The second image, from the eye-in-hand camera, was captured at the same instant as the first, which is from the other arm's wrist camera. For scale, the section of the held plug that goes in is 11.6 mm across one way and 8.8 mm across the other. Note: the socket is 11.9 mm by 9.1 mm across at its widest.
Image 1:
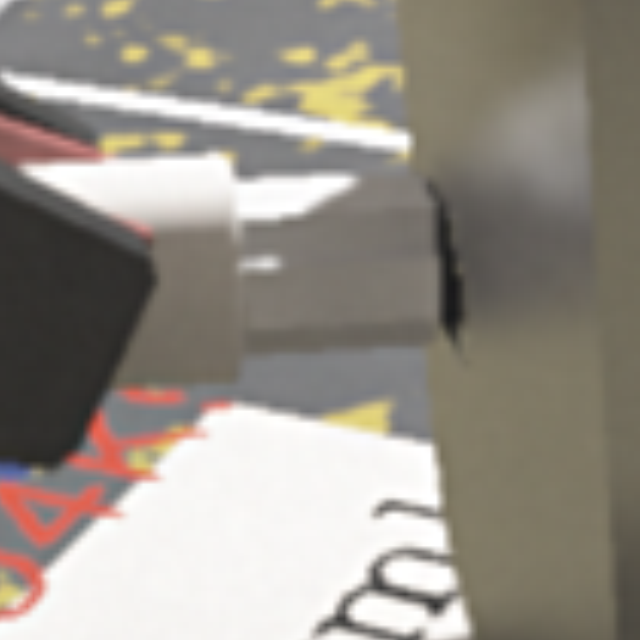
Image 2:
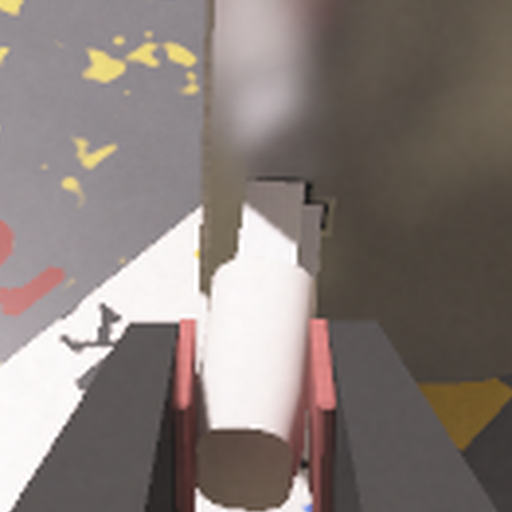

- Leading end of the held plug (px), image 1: [429, 258]
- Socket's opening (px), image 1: [444, 271]
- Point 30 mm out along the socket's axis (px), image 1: [60, 342]
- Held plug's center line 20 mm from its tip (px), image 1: [168, 273]
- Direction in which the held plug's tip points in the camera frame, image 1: [1.00, -0.06, 0.02]
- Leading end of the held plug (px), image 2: [275, 215]
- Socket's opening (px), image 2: [280, 215]
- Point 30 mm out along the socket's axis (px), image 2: [283, 426]
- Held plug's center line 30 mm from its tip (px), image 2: [251, 412]
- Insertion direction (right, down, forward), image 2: [0.00, -0.68, 0.73]
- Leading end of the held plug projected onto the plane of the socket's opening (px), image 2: [275, 209]
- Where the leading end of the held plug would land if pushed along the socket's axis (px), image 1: [441, 255]
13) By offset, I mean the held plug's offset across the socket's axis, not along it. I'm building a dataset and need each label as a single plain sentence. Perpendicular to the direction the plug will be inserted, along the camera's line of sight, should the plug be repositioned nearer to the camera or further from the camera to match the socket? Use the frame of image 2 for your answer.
It should be repositioned further from the camera.
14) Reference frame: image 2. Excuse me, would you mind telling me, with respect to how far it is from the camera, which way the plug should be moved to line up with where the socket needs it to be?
Farther from the camera
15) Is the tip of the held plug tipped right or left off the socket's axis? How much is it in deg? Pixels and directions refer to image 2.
Right, 5 degrees
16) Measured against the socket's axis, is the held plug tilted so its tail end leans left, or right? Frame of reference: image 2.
Left
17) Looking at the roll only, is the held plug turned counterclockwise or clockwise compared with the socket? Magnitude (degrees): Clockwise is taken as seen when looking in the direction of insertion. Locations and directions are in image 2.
Counterclockwise, 2 degrees
